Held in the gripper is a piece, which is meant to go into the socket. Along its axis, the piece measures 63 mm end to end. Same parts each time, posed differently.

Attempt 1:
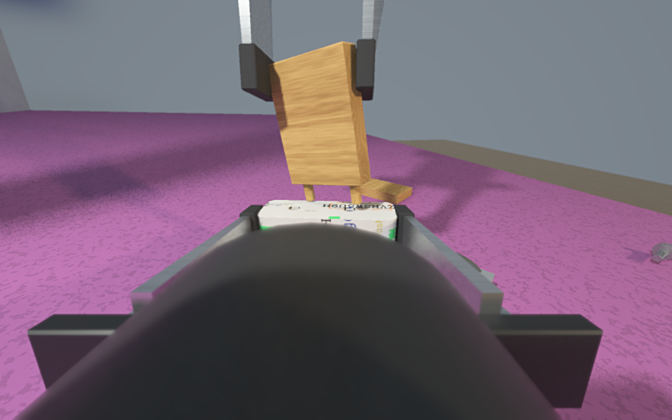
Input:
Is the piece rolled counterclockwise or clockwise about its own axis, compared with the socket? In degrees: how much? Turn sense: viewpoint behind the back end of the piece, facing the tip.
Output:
clockwise, 27 degrees
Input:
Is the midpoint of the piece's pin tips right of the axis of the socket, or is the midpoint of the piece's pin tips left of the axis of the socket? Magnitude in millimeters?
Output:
right, 5 mm
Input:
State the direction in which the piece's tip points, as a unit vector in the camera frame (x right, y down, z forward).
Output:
[0.16, 0.92, 0.36]

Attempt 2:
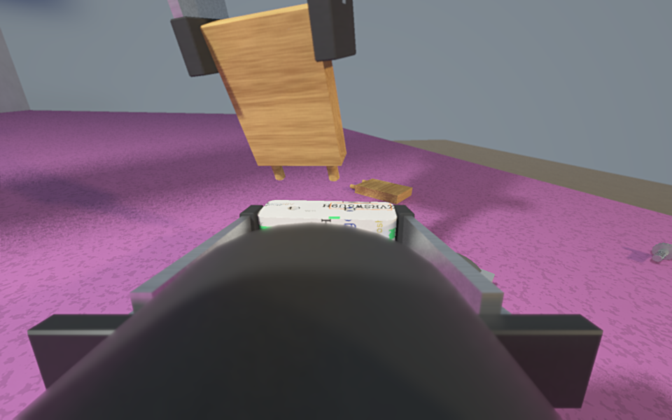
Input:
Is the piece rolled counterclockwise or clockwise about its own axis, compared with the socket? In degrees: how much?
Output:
clockwise, 11 degrees
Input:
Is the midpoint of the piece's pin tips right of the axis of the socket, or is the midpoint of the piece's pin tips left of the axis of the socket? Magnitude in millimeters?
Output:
left, 6 mm
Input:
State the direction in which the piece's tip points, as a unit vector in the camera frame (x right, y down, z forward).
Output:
[0.16, 0.74, 0.66]

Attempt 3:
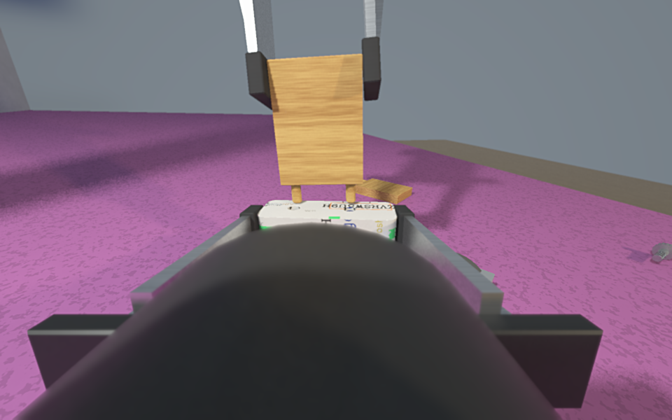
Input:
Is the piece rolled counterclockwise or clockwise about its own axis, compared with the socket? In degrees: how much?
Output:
0 degrees
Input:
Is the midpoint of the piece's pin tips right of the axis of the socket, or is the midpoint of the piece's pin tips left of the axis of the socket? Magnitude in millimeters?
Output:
right, 1 mm
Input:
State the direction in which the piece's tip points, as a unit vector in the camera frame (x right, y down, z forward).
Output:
[0.04, 0.94, 0.34]

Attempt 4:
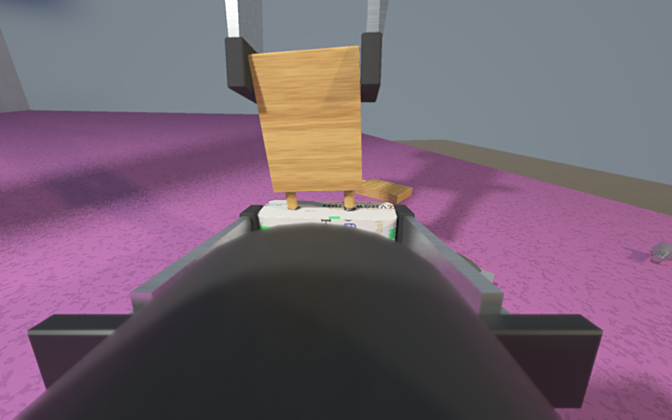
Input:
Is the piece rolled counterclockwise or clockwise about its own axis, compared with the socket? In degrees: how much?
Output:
0 degrees
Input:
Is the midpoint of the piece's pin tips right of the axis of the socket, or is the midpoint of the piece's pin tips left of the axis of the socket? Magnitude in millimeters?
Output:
0 mm
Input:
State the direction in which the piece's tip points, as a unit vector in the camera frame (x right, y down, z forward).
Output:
[0.07, 0.88, 0.47]

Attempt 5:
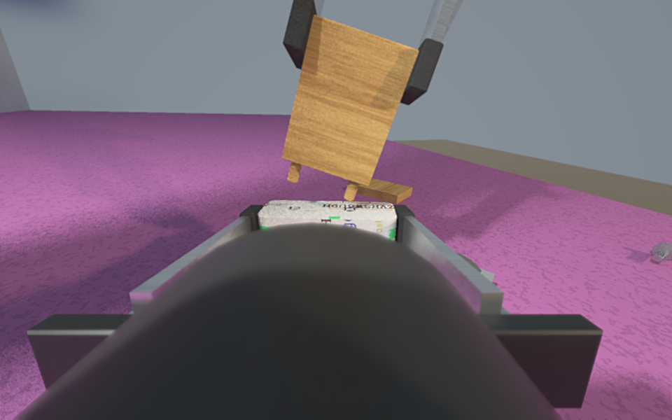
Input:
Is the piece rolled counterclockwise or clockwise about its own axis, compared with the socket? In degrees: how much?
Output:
0 degrees
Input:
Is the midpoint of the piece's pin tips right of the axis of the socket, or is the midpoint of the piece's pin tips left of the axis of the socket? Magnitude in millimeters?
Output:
0 mm
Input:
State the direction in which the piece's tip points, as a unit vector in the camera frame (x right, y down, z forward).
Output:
[-0.29, 0.87, 0.39]

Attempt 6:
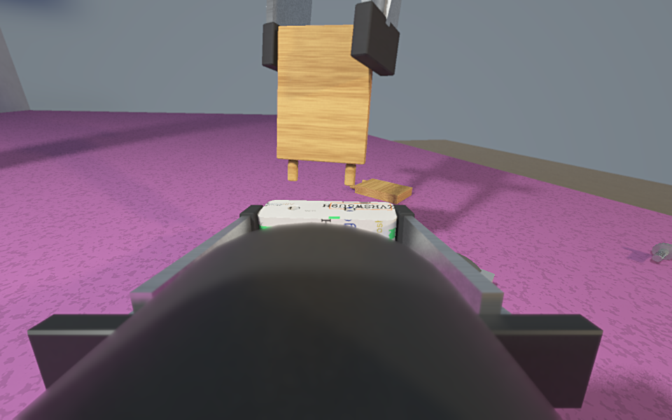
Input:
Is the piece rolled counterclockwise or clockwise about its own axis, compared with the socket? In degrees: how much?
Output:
clockwise, 6 degrees
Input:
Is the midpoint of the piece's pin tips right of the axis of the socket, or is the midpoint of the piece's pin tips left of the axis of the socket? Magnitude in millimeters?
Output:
0 mm
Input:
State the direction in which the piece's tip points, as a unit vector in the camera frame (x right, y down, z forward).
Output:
[-0.06, 0.98, 0.21]

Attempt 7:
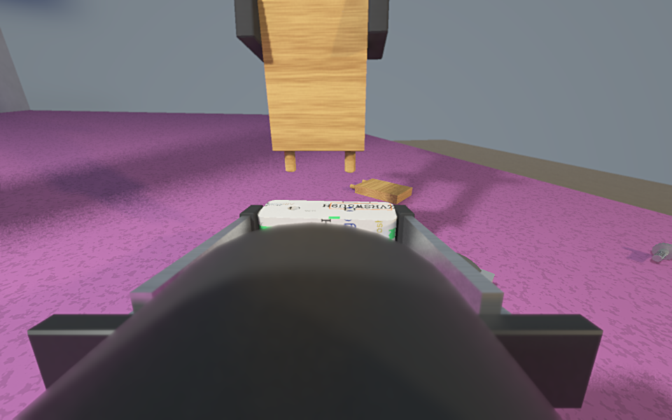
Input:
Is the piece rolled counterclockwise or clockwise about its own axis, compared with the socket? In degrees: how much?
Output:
0 degrees
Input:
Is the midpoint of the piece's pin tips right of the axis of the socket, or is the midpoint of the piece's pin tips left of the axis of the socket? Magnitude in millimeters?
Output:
0 mm
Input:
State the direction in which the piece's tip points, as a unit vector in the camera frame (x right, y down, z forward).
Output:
[0.01, 0.92, 0.38]

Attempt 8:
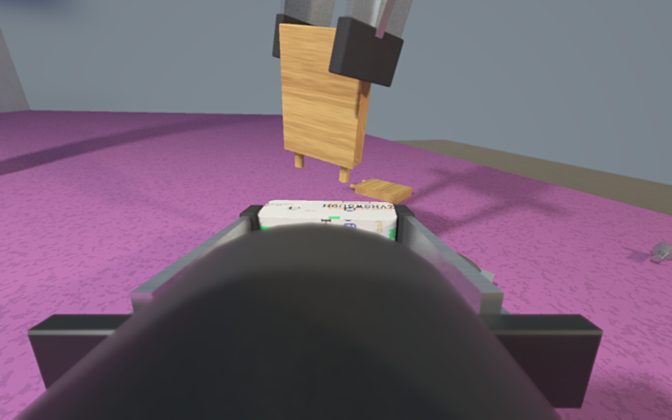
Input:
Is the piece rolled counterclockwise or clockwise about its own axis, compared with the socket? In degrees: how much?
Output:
clockwise, 24 degrees
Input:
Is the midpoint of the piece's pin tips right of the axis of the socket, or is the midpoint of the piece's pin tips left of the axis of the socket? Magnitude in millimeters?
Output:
0 mm
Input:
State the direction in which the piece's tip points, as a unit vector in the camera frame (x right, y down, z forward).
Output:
[-0.07, 0.82, 0.56]
